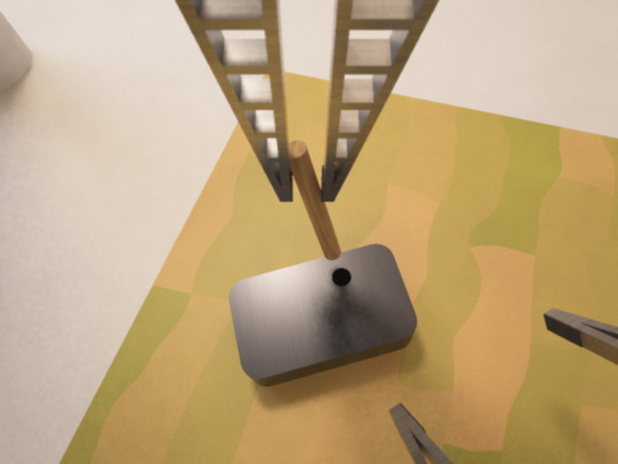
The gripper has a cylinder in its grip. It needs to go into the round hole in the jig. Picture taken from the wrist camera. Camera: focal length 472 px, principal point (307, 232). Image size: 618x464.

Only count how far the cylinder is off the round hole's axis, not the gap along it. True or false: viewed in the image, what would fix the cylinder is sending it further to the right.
True
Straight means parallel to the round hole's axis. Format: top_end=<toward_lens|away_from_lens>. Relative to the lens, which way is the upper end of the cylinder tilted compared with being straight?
top_end=away_from_lens
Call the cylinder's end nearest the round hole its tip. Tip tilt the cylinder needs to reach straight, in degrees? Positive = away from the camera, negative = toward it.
+8°
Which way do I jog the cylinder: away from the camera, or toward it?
toward
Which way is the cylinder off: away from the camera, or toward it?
away
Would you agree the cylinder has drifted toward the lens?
No
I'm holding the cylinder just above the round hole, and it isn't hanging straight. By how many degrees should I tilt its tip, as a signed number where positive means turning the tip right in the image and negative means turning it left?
-7°
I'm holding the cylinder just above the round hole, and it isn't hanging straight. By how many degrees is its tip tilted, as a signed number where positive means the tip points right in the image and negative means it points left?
7°
